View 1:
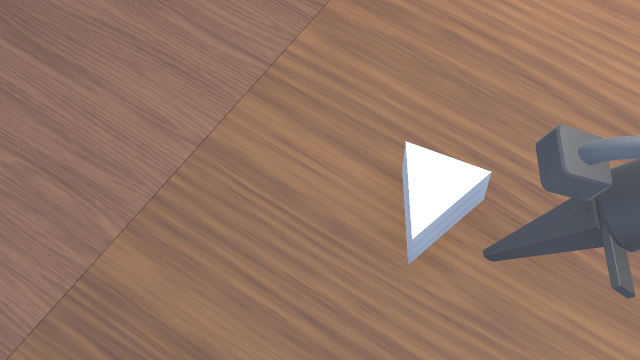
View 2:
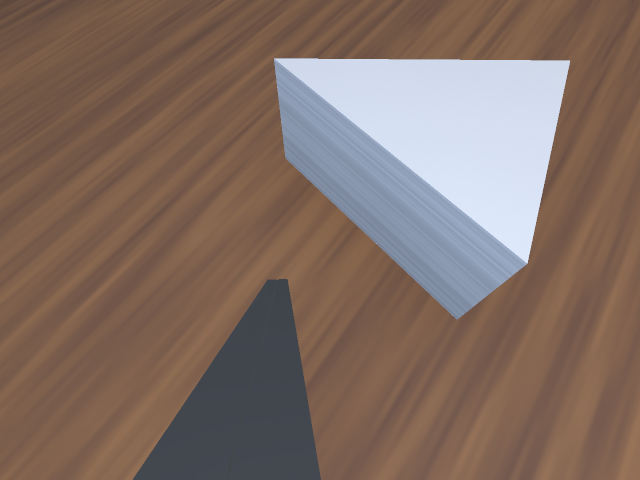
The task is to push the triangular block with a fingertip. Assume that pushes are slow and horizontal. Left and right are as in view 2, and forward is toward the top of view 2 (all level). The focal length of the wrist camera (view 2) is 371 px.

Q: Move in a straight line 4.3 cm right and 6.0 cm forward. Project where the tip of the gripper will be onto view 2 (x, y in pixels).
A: [411, 129]

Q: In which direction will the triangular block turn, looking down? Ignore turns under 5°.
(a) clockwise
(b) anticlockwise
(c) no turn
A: a
